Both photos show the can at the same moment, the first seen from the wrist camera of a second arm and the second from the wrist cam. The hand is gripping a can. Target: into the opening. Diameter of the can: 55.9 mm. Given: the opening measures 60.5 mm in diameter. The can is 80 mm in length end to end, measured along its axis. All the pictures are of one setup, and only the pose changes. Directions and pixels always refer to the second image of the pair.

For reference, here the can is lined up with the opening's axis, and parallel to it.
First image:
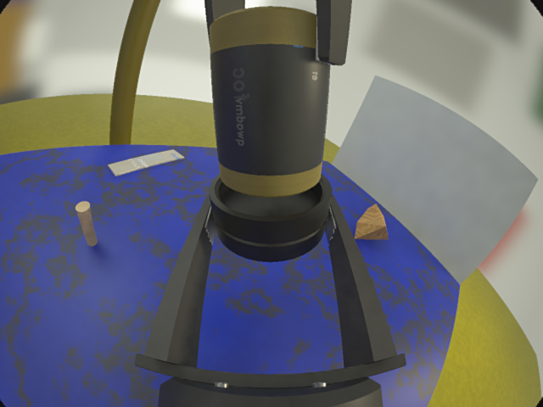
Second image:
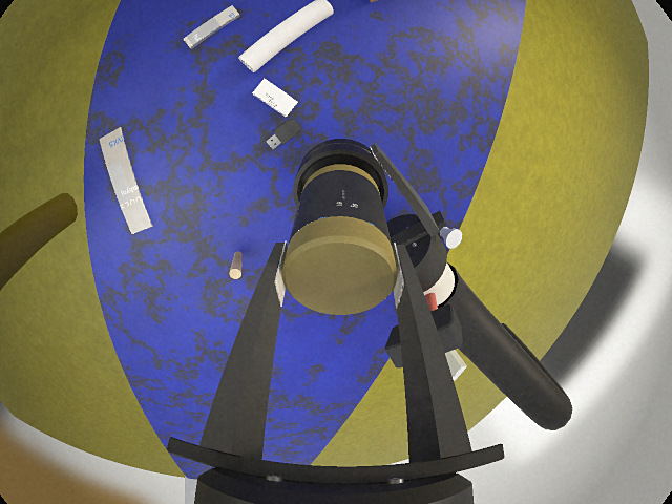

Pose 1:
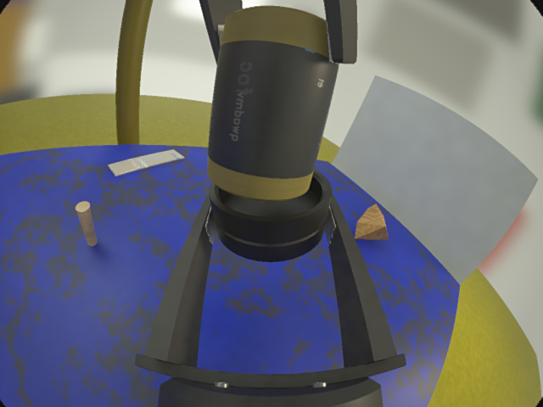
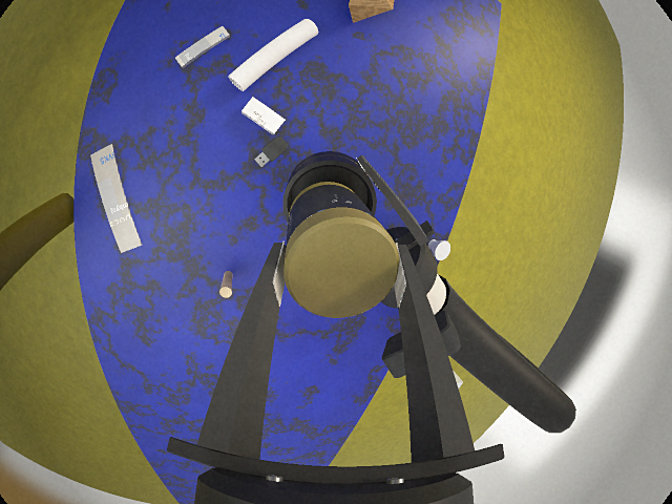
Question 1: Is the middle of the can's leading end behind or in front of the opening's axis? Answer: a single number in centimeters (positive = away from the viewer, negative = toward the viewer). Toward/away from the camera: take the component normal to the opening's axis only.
0.7

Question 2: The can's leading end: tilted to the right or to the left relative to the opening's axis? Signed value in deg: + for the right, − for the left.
-5.5

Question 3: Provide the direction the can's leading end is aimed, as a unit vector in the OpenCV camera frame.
[-0.13, -0.47, 0.87]

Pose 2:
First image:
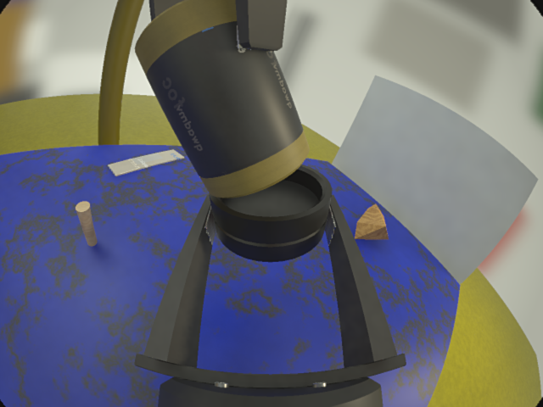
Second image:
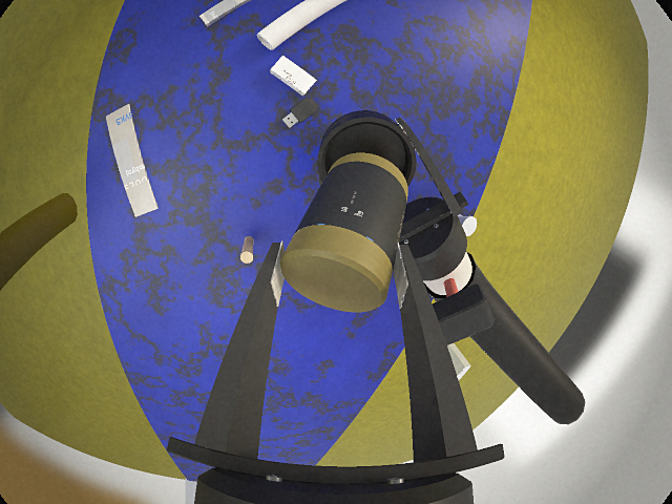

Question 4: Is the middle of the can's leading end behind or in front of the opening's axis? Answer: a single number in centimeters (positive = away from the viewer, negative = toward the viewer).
1.0

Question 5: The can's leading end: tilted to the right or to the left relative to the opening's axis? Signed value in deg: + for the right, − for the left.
19.2

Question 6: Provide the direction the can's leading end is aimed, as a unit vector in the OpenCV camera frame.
[0.31, -0.79, 0.54]

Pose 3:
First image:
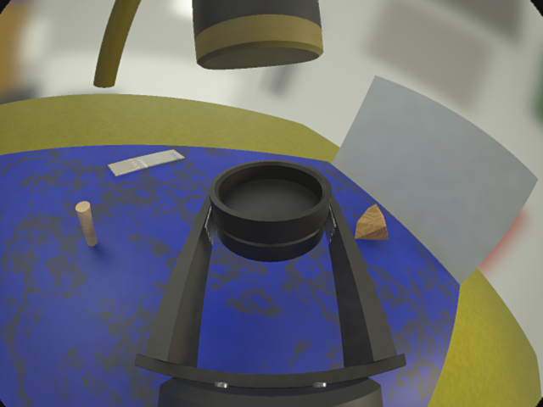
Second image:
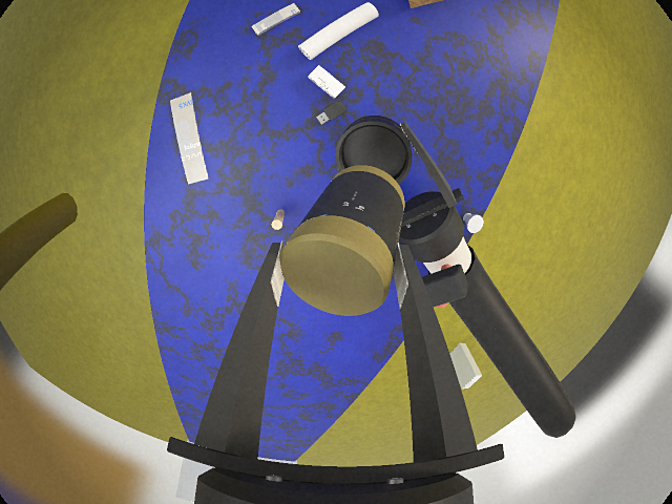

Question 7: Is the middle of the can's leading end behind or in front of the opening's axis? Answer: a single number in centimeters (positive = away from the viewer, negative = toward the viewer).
0.7

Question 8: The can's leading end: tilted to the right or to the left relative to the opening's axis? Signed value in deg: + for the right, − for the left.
5.8

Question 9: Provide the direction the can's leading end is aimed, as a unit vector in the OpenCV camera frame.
[0.30, -0.65, 0.69]

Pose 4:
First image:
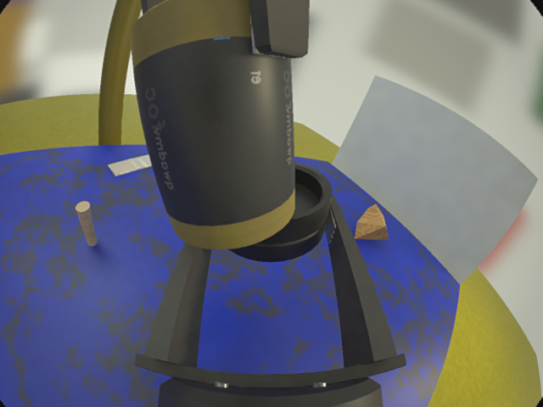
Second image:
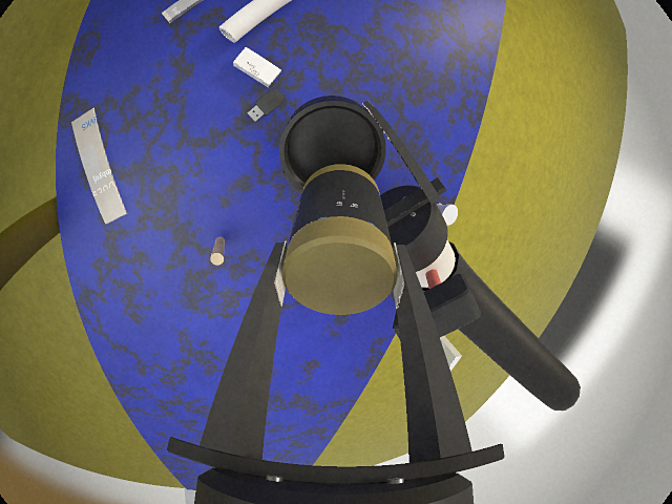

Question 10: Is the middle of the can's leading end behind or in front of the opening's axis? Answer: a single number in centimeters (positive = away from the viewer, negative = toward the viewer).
3.5

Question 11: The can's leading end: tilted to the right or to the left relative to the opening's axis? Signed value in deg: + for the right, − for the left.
4.5

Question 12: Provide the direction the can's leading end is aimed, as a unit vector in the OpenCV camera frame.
[0.03, -0.68, 0.73]

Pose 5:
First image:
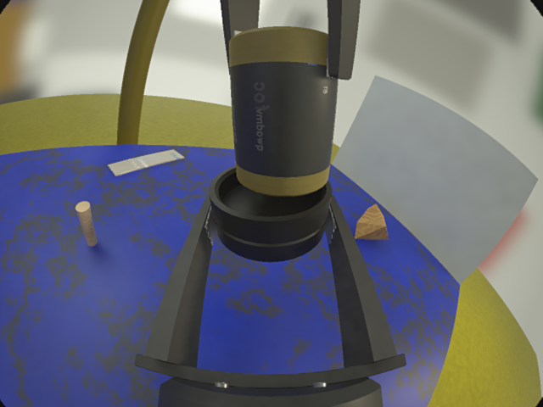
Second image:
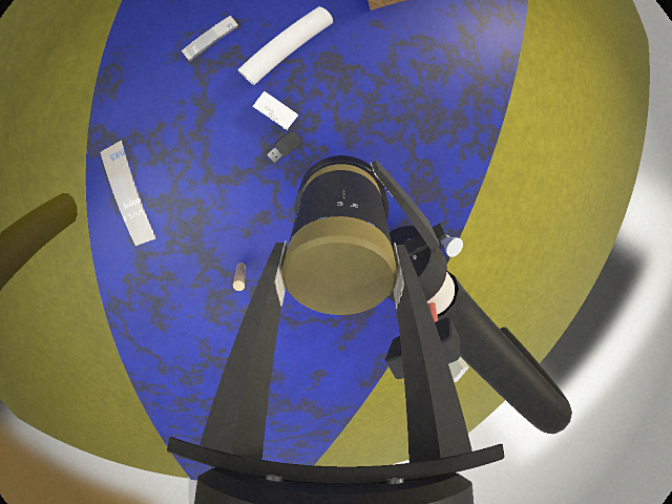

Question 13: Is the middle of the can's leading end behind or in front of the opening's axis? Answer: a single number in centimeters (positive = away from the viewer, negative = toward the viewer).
-1.2

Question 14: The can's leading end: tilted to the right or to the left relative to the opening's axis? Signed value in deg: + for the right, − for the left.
0.3

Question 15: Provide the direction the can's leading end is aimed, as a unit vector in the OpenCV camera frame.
[0.03, -0.68, 0.73]
